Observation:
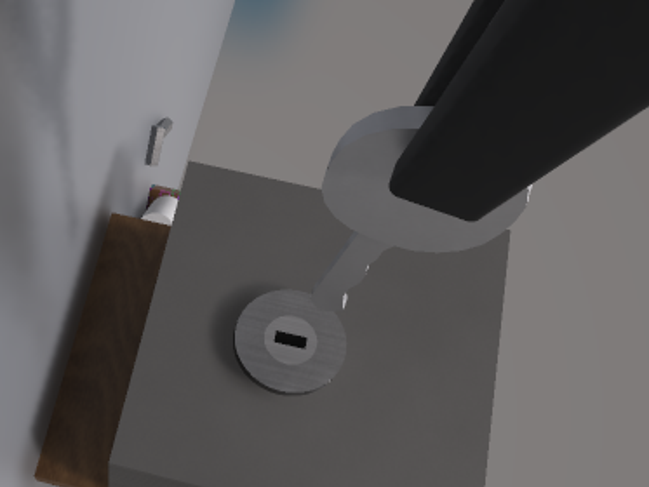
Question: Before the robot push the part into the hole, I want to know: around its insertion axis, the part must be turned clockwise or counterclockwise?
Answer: Counterclockwise

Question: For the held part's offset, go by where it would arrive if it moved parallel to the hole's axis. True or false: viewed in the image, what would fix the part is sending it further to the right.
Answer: True

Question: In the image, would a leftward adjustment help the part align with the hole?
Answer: No

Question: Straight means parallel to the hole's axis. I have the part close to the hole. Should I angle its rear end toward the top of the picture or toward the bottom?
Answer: Top

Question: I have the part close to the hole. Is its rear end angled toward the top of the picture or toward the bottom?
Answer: Bottom

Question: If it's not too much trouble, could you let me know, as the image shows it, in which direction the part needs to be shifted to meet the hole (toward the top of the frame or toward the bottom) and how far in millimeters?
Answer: Toward the top of the frame, 4.7 mm
